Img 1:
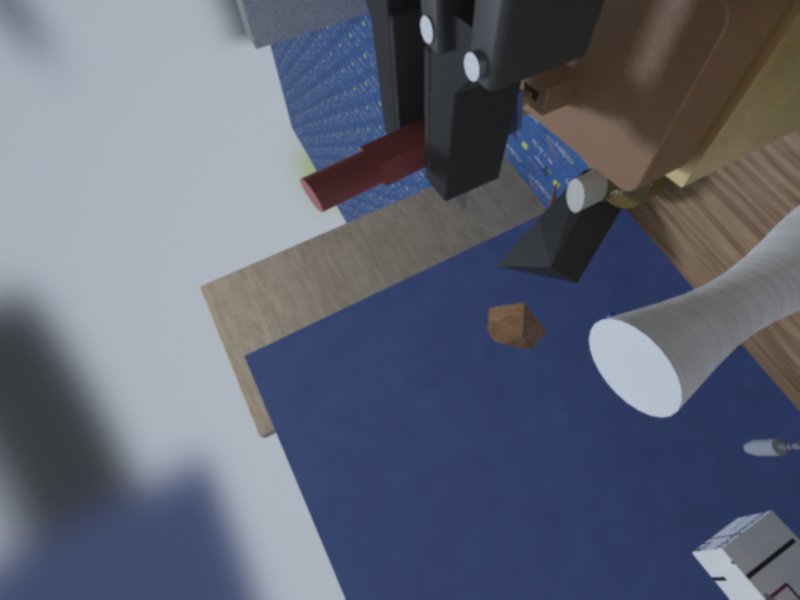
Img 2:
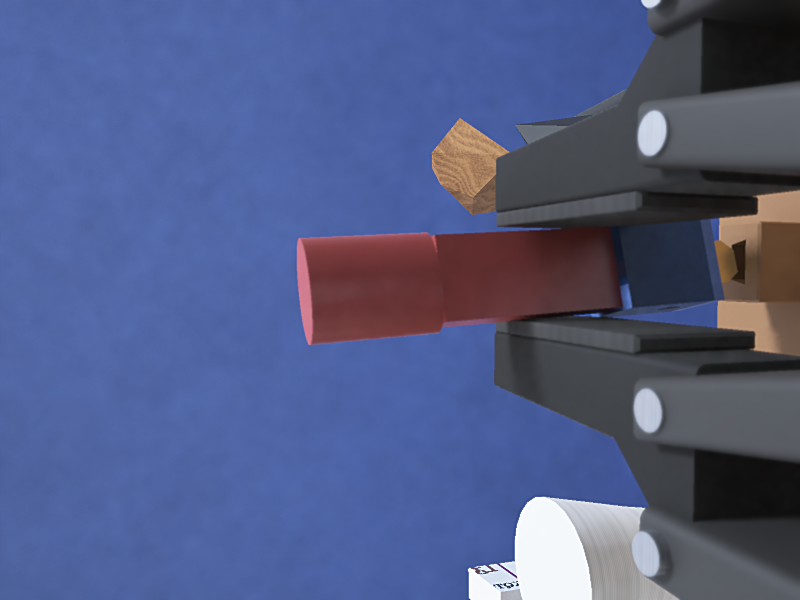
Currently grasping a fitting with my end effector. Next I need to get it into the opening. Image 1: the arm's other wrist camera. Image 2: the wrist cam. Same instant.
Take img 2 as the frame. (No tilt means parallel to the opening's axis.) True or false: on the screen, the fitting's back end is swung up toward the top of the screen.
False
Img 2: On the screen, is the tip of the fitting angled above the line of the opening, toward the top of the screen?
Yes
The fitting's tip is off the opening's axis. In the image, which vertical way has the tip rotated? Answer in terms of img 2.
Up
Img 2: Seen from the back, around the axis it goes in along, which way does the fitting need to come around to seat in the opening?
Clockwise
